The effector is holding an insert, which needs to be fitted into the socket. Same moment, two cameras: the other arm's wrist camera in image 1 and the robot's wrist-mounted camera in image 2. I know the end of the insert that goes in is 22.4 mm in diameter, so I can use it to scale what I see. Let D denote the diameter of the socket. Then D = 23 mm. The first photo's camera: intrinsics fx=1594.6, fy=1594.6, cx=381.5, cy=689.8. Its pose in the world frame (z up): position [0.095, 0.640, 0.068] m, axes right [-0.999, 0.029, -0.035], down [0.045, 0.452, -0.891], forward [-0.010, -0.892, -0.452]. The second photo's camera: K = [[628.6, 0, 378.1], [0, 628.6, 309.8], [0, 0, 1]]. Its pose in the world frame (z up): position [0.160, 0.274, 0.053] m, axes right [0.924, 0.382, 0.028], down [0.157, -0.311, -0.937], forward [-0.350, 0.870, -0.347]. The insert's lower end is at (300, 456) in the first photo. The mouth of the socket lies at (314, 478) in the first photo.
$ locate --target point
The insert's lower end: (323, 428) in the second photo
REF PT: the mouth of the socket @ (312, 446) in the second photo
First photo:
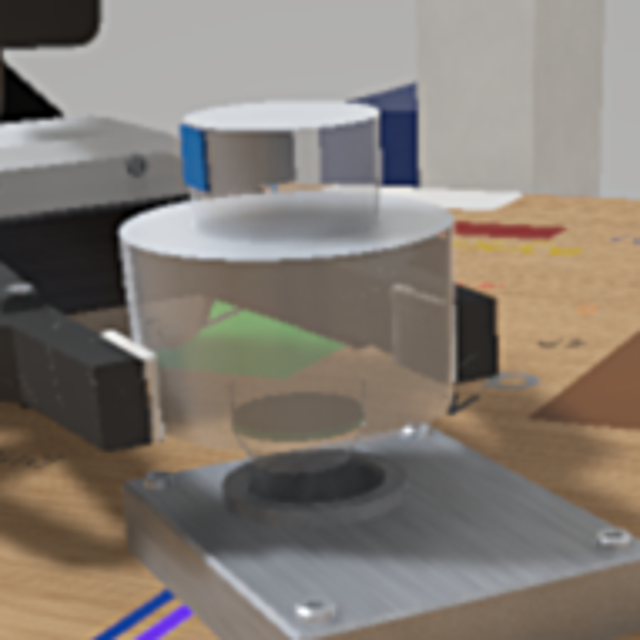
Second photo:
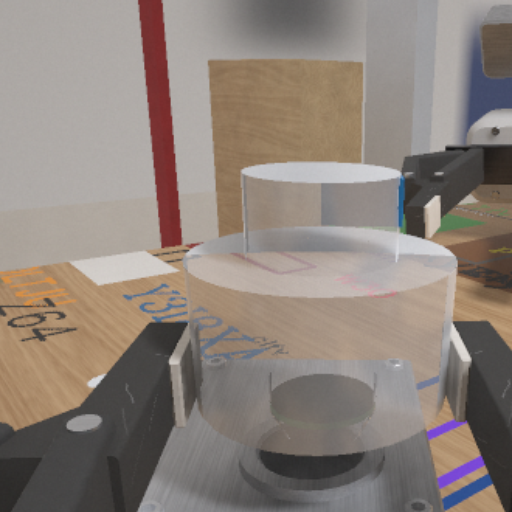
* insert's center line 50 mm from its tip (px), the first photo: (283, 149)
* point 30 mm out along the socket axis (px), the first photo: (304, 303)
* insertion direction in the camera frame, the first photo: [0.04, 0.89, 0.45]
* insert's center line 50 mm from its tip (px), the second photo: (322, 198)
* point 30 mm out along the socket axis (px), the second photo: (311, 318)
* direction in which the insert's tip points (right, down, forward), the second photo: [-0.03, 0.94, 0.34]
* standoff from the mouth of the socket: 4.4 mm
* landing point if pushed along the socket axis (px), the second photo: (323, 446)
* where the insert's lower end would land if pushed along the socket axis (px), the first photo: (302, 481)

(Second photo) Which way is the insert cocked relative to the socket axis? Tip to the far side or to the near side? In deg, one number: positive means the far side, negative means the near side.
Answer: -1

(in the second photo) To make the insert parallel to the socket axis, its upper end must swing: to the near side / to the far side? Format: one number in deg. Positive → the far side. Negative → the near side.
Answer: -1
